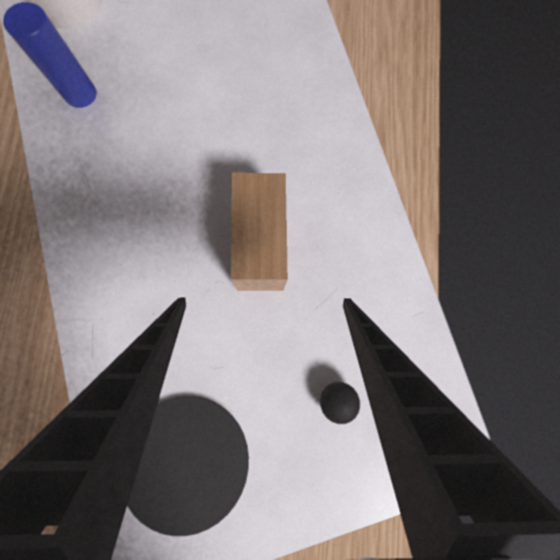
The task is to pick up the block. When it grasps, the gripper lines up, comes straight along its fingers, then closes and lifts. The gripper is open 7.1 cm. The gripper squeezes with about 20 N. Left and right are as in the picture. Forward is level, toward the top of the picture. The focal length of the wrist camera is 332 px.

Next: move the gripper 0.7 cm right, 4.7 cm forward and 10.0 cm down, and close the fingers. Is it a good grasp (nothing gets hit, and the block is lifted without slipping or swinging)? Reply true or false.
true

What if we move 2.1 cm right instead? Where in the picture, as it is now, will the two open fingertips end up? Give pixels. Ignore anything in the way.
[234, 301] and [389, 302]

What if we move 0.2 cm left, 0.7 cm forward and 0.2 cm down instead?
[182, 285] and [336, 286]

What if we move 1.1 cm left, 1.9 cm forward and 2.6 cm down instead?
[178, 272] and [310, 273]

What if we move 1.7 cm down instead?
[193, 305] and [334, 305]

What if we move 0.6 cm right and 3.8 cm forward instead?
[204, 220] and [353, 222]

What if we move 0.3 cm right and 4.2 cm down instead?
[207, 309] and [330, 310]

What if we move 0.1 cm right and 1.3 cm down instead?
[194, 304] and [339, 305]
